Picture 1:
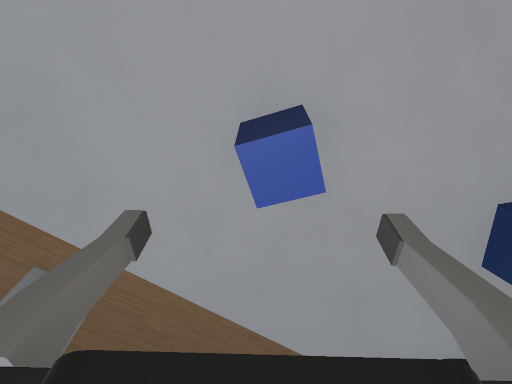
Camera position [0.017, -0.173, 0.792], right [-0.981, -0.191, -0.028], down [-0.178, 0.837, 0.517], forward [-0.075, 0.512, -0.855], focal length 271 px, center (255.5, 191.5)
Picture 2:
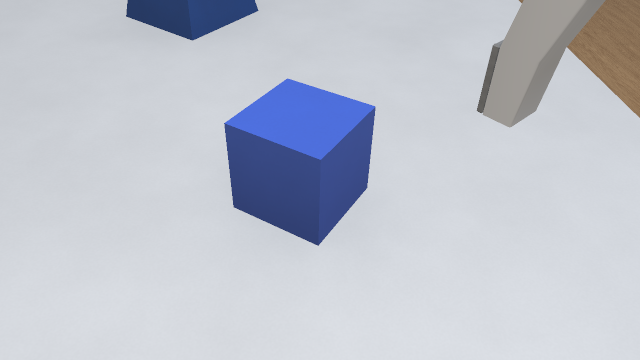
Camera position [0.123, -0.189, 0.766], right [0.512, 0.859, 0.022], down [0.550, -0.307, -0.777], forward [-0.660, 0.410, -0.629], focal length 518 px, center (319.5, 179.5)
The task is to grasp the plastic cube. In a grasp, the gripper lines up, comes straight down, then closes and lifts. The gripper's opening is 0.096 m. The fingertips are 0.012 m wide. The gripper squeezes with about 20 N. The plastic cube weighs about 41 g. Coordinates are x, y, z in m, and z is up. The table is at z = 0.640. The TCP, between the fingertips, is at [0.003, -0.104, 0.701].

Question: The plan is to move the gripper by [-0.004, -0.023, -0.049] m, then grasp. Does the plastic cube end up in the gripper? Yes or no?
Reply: Yes

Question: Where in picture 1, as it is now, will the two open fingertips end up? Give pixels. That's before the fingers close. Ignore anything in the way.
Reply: [190, 132] and [371, 133]

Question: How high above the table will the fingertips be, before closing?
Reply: 0.012 m

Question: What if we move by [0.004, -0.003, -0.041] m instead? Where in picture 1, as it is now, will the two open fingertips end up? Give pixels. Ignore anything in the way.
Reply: [169, 170] and [346, 172]

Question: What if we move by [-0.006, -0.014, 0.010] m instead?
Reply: [156, 211] and [420, 214]

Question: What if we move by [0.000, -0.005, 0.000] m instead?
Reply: [149, 211] and [384, 214]

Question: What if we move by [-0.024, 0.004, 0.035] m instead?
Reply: [186, 308] and [486, 315]

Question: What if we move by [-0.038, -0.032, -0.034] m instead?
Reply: [254, 140] and [456, 141]

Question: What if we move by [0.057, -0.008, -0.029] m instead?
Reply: [51, 151] and [250, 152]

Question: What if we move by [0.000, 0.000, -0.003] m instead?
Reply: [152, 217] and [375, 220]
